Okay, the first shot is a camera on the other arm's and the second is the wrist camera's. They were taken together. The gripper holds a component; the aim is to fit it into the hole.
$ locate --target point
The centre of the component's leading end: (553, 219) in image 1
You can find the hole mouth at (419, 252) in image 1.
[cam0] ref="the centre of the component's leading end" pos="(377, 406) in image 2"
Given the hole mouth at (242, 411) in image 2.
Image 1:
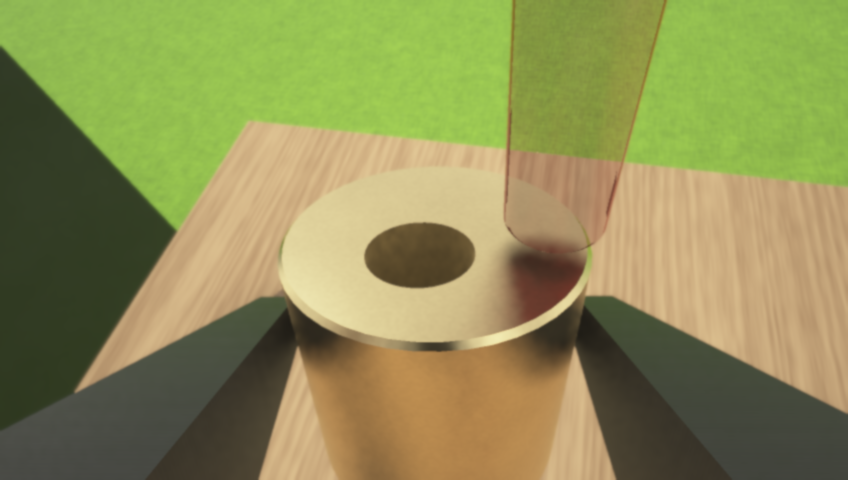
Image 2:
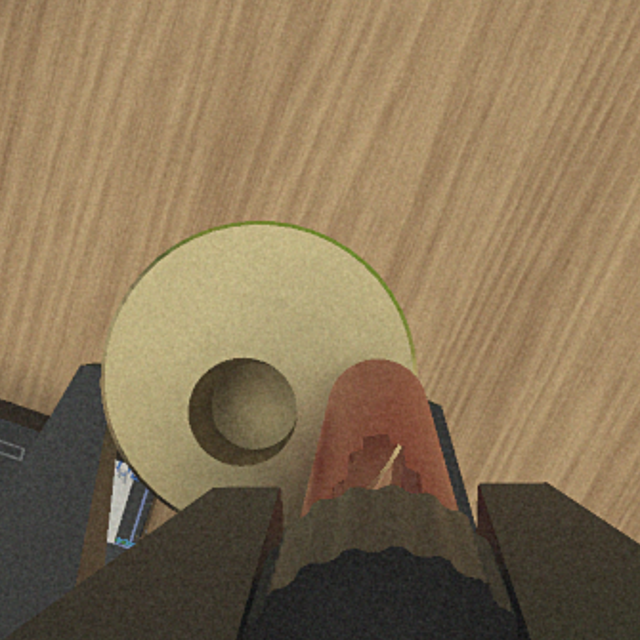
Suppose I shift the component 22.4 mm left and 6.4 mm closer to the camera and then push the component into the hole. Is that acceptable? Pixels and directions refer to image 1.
No. Tilt the component's tail end 12° farther from the camera, pivoting on its tip. Then make that move, and push it straight in.
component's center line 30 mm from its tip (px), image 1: (579, 47)
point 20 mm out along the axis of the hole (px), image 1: (414, 142)
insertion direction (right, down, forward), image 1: [0.03, 0.82, 0.57]
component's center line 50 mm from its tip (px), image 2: (379, 501)
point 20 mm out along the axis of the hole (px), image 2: (234, 416)
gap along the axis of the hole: 3.7 mm
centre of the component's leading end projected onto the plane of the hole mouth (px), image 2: (375, 406)
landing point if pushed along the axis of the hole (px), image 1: (550, 237)
